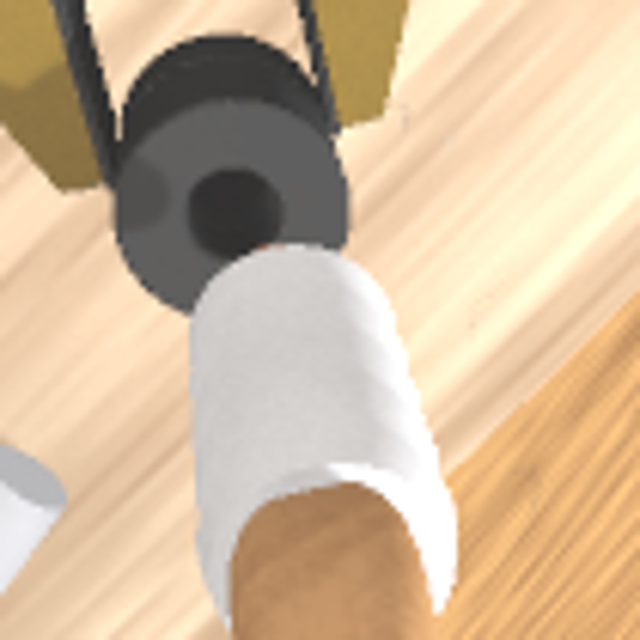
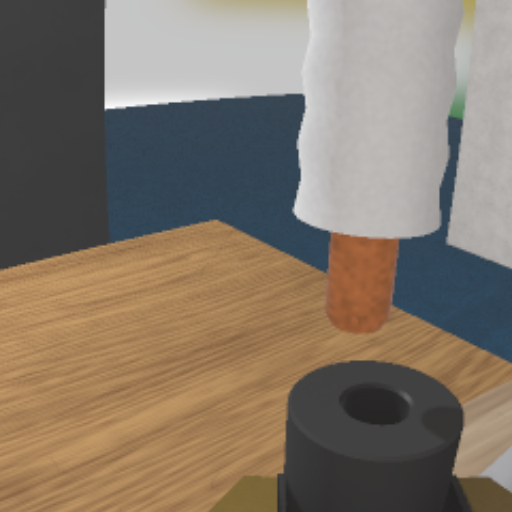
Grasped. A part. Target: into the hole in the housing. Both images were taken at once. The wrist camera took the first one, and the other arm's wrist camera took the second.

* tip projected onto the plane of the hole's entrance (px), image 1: (273, 239)
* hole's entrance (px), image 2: (377, 402)
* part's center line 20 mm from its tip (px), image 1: (299, 387)
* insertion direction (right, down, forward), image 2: [-0.07, 0.94, 0.34]
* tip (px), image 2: (356, 321)
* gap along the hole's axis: 9 mm
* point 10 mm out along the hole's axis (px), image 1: (237, 259)
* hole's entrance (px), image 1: (232, 215)

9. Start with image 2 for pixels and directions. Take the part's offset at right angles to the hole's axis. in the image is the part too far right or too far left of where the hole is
too far left

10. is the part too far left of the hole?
yes
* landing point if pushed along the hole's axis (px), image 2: (349, 388)

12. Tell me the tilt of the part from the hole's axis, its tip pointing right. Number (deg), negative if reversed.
0
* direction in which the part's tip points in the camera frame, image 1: [-0.07, -0.26, 0.96]

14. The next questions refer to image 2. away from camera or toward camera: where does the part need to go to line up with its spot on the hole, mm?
toward camera, 2 mm

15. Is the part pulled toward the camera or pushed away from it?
pushed
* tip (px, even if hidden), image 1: (280, 278)
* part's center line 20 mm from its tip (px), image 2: (374, 141)

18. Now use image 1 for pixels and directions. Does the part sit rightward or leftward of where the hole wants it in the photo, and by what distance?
Rightward, 3 mm

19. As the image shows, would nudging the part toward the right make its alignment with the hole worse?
Yes
